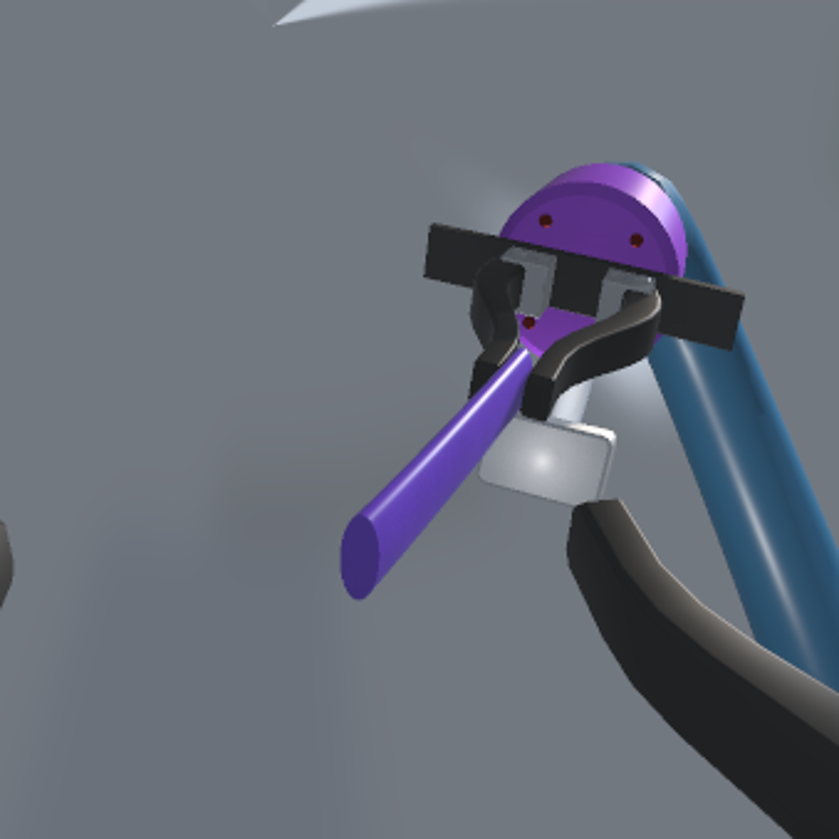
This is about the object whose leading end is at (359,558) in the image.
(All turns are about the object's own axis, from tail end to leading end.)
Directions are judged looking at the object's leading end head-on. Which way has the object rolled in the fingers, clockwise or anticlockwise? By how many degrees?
Anticlockwise, 4.3 degrees
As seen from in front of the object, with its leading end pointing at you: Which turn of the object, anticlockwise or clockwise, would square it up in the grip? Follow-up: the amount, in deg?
Clockwise, 4.3 degrees
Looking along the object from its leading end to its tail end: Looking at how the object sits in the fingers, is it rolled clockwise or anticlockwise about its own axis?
Anticlockwise
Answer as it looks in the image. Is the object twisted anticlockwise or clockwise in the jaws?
Anticlockwise
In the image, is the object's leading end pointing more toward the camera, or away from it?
Toward
